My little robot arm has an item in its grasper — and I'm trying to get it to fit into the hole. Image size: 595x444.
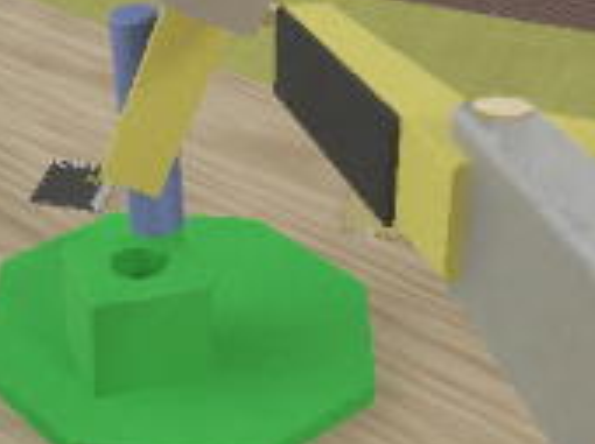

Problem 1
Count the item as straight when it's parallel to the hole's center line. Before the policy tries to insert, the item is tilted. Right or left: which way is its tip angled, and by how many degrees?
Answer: Right, 5 degrees

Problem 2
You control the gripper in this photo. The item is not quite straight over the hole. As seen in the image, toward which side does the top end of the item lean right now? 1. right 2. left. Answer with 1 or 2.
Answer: 2

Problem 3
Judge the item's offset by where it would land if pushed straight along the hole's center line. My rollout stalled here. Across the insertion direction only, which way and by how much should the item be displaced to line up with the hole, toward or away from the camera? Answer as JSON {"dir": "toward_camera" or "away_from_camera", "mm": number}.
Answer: {"dir": "toward_camera", "mm": 10.7}

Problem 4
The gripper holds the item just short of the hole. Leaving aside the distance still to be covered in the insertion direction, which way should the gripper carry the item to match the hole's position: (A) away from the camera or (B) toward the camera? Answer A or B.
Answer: B

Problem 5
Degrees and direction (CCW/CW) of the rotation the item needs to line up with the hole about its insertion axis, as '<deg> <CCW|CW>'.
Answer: 28 CCW

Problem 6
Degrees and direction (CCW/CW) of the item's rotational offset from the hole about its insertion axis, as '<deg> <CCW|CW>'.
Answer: 28 CW

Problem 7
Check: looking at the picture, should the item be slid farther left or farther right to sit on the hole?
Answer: Farther left

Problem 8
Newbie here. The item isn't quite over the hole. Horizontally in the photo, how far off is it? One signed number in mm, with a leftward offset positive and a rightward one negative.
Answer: -2.9 mm
